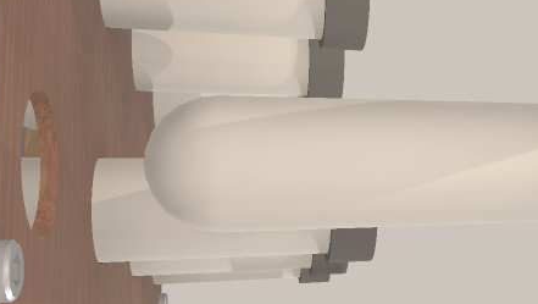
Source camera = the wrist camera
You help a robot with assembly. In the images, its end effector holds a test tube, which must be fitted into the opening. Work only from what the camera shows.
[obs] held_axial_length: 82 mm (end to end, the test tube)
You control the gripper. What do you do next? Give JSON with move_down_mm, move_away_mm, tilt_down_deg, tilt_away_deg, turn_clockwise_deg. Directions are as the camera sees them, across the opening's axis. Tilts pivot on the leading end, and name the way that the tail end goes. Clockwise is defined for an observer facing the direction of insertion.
{"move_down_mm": 0.0, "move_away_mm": 0.2, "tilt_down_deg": 0, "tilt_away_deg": 0, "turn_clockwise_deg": 0}
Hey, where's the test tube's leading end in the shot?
(145, 164)
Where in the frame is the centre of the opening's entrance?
(41, 164)
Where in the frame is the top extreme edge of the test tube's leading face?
(145, 150)
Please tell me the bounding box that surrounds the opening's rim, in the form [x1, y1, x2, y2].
[21, 88, 58, 239]
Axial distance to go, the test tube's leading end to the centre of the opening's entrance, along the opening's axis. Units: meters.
0.0115 m
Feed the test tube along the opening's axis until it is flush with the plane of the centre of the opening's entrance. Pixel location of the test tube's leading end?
(41, 164)
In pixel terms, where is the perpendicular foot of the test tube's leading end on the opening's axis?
(146, 164)
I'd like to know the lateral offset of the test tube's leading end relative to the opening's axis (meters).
0.0002 m
